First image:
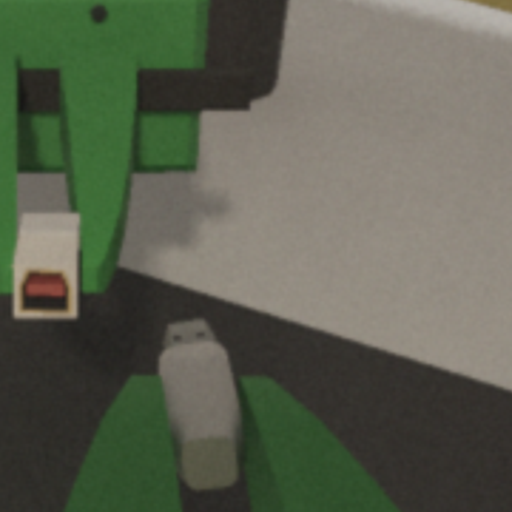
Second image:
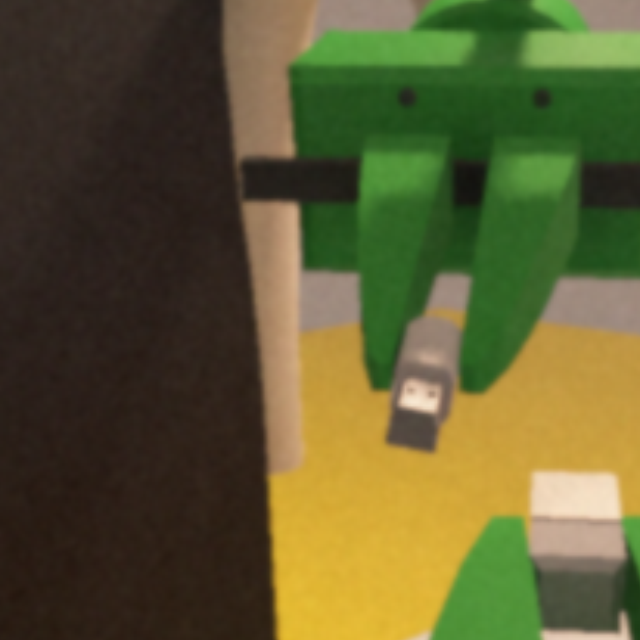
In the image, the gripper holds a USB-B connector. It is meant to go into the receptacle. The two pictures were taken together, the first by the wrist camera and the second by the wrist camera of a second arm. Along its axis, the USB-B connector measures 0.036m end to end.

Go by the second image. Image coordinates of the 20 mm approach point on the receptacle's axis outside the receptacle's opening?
[570, 448]

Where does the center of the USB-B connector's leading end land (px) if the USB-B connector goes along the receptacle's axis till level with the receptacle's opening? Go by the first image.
[180, 283]

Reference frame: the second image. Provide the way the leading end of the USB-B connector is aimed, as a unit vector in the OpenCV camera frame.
[-0.08, 0.46, -0.88]

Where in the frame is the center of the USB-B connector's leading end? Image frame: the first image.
[189, 341]

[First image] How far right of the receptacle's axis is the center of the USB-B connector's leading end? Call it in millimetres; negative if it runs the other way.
24

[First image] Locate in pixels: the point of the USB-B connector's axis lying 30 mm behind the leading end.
[205, 438]

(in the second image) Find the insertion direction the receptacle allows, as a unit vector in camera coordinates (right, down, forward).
[-0.08, 0.38, -0.92]

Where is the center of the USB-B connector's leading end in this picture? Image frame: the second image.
[413, 429]

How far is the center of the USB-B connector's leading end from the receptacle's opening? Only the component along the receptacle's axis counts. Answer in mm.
20 mm

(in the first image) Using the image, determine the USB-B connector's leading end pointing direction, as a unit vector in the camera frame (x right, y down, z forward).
[0.01, -0.38, 0.92]

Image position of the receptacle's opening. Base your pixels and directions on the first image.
[45, 291]

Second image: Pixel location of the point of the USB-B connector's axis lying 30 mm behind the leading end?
[433, 350]

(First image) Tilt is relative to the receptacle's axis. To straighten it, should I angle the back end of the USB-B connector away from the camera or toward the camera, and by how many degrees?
Away from the camera, 5 degrees

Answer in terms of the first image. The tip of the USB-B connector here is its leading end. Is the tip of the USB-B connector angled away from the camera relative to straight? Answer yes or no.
yes

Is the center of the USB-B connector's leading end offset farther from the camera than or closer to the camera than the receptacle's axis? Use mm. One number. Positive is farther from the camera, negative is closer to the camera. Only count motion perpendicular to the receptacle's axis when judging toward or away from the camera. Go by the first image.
-1

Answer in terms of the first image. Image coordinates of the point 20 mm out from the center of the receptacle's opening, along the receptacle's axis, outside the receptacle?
[38, 350]

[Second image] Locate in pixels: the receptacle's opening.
[572, 507]

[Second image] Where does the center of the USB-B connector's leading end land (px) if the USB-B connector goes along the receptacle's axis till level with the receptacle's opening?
[396, 486]

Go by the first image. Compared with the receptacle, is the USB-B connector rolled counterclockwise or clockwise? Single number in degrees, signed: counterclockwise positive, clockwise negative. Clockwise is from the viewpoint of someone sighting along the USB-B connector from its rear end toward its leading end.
11
